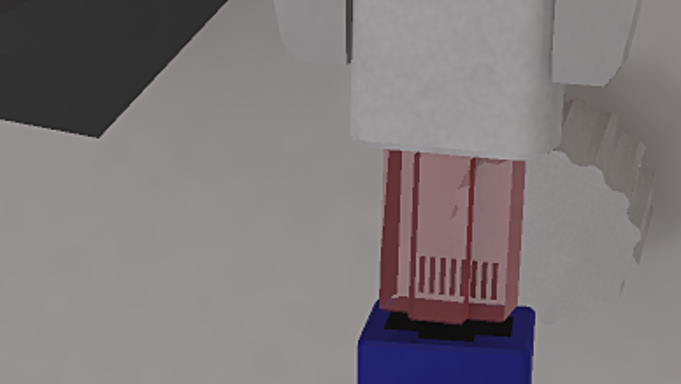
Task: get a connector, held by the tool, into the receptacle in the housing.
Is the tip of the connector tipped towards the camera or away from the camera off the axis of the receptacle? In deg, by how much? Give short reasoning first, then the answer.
If it were straight, the connector would be seen about 74° from end-on
It's seen about 76° from end-on
Its rear end leans 76 - 74 = 2° away from the camera, so its tip points towards the camera
=> 2° towards
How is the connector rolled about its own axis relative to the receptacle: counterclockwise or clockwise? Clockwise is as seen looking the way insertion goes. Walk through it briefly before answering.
Across its tip, its midline runs from (388, 302) to (510, 315)
Matched to the receptacle, that would run from (386, 304) to (511, 313)
So it's rolled about 9° clockwise
=> clockwise
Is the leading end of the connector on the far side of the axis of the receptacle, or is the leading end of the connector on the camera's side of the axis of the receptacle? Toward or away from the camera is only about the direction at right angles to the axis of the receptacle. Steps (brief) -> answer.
Tip at (449, 309), receptacle at (450, 322)
Gap along the axis ≈ 2.3 mm
Pushed straight in, it lands at (448, 332)
Its miss has a component of 10.2 px towards the camera
Scale that way ≈ 3.11 px/mm
Offset = 10.2 / 3.11 = 3.3 mm
=> camera's side
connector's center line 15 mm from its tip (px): (456, 145)
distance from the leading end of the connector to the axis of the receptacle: 3.3 mm
